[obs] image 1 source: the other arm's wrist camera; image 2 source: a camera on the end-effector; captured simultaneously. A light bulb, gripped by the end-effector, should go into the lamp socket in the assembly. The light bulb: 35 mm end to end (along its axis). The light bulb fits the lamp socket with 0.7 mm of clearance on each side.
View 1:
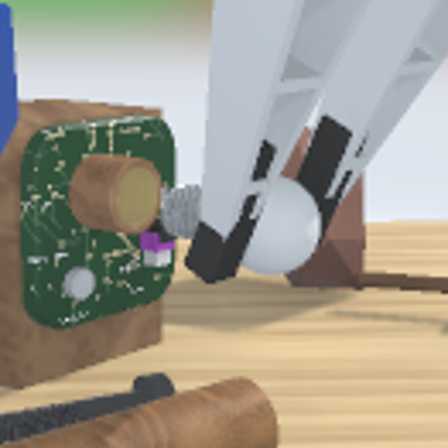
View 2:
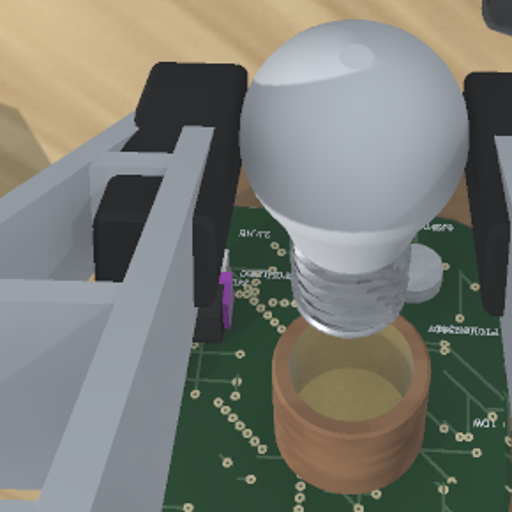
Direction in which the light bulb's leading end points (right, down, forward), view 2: [-0.02, 0.66, 0.75]
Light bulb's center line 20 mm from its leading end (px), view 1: (251, 221)
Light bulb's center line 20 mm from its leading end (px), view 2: (353, 169)
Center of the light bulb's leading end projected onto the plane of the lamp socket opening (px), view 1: (139, 204)
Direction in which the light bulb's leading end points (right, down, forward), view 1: [-0.79, -0.07, 0.61]
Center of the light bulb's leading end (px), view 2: (349, 291)
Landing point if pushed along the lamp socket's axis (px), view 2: (347, 350)
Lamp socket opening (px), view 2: (351, 364)
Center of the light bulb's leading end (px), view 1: (178, 210)
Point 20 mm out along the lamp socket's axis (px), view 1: (206, 207)
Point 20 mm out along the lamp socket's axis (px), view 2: (355, 257)
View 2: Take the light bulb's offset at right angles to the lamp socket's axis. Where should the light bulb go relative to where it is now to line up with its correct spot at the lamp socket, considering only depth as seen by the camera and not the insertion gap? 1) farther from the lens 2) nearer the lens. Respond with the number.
2
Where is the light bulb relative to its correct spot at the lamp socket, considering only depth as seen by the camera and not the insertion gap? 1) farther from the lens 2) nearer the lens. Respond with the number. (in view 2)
1
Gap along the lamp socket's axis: 11.6 mm
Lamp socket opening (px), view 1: (137, 196)
